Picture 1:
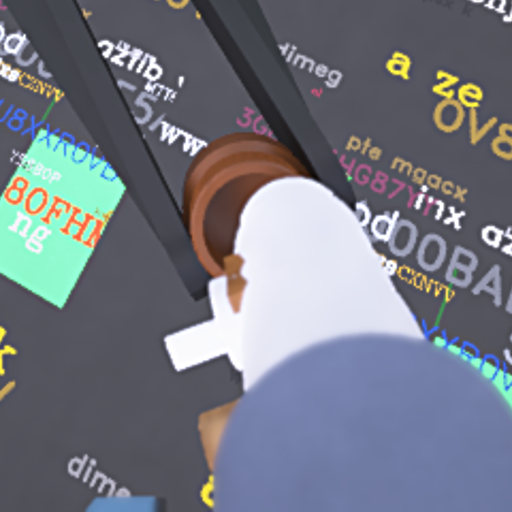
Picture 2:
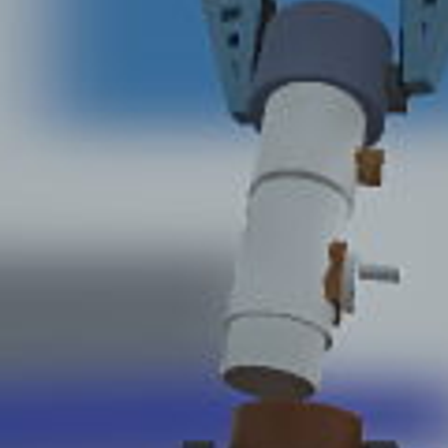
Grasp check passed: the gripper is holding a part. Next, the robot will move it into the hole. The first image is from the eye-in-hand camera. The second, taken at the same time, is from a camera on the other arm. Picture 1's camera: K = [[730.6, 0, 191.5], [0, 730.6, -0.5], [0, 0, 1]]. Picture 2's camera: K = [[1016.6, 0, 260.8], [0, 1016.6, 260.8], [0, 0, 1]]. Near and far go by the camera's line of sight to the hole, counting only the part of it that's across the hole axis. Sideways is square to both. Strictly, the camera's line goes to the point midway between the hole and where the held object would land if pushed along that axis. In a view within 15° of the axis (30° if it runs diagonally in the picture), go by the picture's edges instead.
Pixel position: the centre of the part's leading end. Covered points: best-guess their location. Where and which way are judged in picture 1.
[293, 228]
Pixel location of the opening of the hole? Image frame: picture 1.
[256, 227]
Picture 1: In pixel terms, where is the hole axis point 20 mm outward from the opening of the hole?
[271, 269]
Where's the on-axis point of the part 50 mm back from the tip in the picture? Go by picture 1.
[364, 459]
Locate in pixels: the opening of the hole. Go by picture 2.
[298, 415]
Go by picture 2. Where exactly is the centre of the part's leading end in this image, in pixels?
[268, 384]
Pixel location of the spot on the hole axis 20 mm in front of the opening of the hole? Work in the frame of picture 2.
[307, 298]
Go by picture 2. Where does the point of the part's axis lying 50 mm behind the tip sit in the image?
[313, 131]
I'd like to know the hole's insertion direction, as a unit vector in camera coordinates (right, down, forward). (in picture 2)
[-0.09, 0.93, -0.36]
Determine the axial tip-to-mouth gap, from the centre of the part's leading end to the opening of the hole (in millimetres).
5.0 mm
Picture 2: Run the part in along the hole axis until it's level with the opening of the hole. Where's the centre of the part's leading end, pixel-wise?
[266, 414]
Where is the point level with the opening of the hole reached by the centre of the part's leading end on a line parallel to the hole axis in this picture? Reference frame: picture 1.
[288, 219]
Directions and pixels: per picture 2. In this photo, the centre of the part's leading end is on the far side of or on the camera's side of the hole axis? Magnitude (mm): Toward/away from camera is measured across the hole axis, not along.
far side, 1.2 mm
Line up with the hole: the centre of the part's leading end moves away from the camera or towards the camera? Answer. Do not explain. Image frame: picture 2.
towards
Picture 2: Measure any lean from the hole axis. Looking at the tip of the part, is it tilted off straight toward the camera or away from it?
Toward
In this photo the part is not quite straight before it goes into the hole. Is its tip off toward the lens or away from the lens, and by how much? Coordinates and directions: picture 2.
Toward the lens, 5°
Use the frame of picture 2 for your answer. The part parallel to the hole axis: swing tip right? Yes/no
yes
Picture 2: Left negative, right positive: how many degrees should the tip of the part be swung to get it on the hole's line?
4°
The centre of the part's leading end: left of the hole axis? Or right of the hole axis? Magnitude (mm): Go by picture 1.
right, 5.2 mm
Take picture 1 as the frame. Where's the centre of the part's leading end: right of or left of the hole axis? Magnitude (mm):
right, 5.2 mm
